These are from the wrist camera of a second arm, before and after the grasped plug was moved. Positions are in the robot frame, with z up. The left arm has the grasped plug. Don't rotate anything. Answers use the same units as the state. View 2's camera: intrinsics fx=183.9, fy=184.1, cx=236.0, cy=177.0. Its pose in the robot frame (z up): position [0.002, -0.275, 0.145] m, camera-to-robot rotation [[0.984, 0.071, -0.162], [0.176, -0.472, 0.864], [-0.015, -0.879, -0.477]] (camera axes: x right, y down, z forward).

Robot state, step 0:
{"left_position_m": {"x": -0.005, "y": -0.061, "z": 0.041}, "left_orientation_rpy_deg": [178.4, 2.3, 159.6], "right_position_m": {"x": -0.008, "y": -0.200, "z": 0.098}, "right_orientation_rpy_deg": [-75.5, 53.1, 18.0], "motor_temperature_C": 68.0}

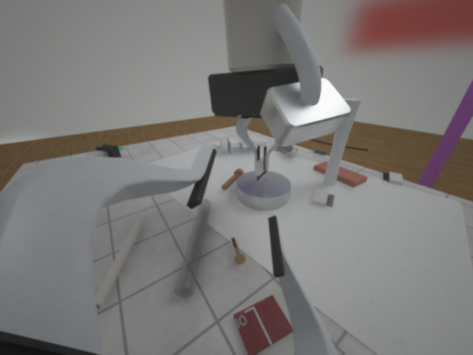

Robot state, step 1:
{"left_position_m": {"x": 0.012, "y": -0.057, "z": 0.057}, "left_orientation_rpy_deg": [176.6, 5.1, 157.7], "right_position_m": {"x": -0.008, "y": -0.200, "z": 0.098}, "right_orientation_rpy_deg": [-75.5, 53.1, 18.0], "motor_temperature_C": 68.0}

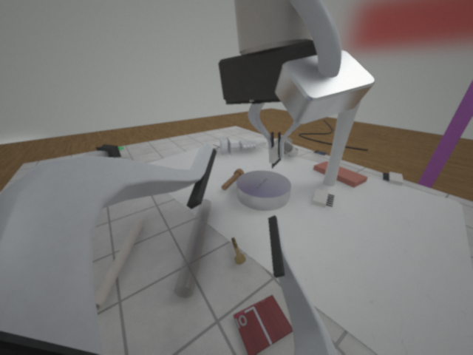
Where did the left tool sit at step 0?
{"x": -0.005, "y": -0.061, "z": 0.041}
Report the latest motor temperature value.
68.0 C
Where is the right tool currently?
{"x": -0.008, "y": -0.200, "z": 0.098}
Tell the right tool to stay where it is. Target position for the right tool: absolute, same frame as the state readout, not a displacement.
{"x": -0.008, "y": -0.200, "z": 0.098}
